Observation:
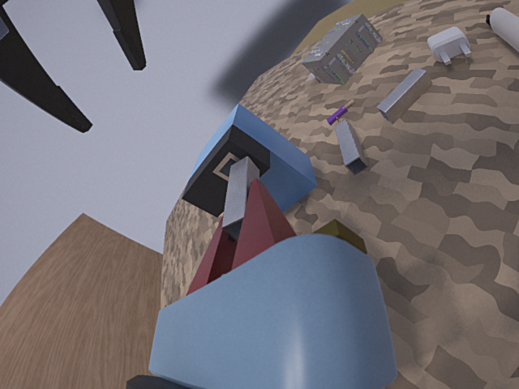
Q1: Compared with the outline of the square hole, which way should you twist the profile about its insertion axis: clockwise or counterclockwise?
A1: Twist it counterclockwise.
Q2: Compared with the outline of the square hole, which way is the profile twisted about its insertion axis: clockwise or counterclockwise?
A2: It's twisted clockwise.
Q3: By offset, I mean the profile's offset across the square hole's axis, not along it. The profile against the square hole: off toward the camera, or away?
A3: toward the camera
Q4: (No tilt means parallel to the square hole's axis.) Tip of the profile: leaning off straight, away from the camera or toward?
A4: Away
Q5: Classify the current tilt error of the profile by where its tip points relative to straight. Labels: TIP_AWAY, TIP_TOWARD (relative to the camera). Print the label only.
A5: TIP_AWAY
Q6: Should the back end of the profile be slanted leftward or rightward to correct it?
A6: It should be slanted leftward.
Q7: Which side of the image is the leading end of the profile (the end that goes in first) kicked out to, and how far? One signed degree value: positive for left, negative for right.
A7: 2°
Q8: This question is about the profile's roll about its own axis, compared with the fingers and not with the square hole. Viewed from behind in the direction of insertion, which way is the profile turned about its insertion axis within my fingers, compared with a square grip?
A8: Clockwise
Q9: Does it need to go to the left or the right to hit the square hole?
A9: left
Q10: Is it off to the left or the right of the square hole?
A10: right
